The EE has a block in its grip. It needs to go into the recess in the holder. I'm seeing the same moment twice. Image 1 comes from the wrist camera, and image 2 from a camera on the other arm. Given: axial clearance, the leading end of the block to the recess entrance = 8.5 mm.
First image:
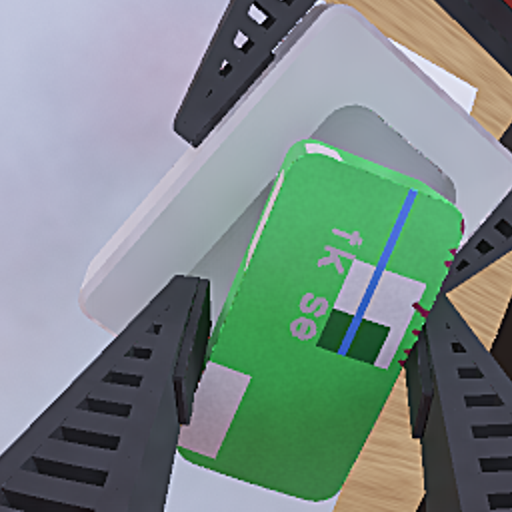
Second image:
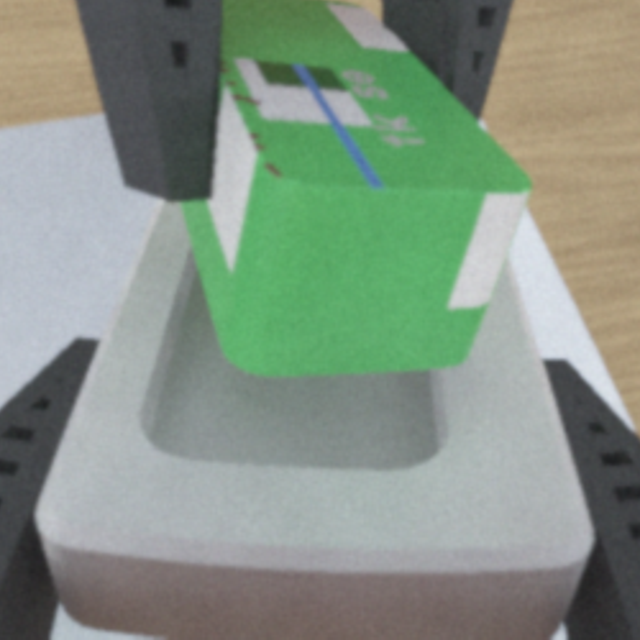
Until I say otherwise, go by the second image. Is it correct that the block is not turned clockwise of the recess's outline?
Yes
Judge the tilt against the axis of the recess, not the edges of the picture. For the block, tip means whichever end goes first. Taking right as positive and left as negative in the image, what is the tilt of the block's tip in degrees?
-10°
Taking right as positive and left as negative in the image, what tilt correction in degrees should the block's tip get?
10°
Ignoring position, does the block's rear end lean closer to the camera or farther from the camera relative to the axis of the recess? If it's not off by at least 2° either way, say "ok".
ok
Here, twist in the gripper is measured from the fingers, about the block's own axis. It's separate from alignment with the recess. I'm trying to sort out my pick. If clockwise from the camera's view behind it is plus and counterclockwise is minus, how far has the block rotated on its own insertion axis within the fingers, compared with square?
19°
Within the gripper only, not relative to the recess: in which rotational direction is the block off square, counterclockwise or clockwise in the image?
Clockwise
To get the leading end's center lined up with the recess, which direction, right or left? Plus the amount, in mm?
1.5 mm right
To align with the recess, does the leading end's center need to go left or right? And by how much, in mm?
1.5 mm right
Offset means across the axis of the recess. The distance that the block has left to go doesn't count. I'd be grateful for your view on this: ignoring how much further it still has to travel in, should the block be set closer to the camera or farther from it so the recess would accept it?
closer
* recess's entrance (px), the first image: (308, 262)
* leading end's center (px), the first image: (309, 299)
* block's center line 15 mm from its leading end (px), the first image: (313, 329)
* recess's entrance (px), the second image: (302, 298)
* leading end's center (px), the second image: (292, 226)
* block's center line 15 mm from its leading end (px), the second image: (318, 121)
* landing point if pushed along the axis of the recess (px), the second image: (291, 282)
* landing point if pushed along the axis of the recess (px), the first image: (302, 280)
